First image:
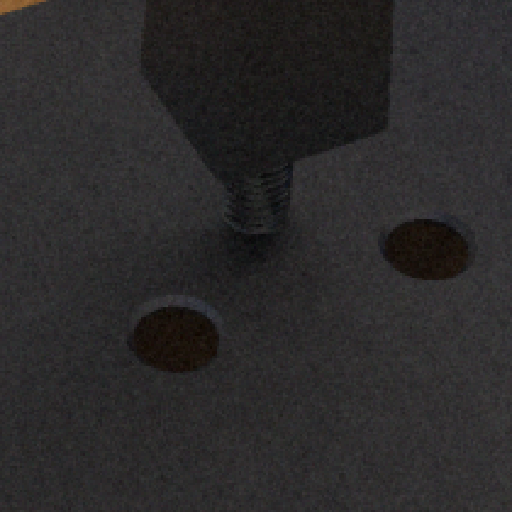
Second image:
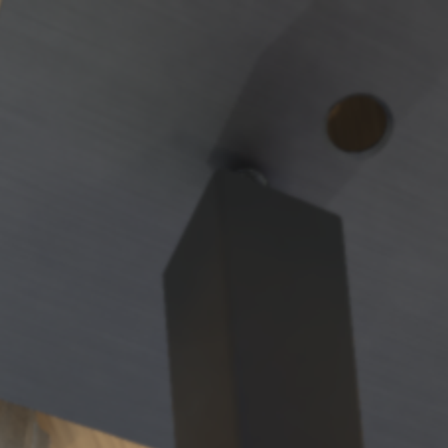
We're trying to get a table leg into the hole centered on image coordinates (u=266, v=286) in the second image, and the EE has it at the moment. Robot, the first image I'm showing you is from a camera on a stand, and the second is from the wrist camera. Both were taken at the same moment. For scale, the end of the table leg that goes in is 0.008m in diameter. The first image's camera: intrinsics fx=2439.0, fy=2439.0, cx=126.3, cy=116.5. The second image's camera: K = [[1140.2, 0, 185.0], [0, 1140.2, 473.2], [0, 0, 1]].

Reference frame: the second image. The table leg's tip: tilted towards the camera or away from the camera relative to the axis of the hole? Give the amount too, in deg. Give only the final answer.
0 degrees

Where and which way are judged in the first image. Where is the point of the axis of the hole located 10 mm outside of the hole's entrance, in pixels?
[178, 270]

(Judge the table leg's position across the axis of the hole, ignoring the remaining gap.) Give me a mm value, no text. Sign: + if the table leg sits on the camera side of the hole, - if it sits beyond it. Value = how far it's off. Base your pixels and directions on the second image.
19.3

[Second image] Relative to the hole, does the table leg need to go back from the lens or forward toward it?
Back from the lens, 19.3 mm.

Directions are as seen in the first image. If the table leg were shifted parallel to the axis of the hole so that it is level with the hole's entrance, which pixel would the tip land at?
[254, 220]

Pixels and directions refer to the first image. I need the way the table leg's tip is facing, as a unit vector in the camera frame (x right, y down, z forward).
[-0.01, 0.72, 0.69]

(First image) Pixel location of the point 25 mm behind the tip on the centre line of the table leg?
[265, 48]

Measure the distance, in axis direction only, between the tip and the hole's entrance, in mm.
1.3 mm

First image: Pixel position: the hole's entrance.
[176, 333]

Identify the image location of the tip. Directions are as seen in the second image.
[245, 190]

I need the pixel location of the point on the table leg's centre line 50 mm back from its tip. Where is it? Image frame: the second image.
[261, 381]

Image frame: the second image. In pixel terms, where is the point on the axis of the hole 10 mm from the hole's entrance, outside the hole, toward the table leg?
[269, 319]

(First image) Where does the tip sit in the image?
[255, 212]

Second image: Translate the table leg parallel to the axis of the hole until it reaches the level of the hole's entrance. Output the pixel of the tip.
[245, 186]
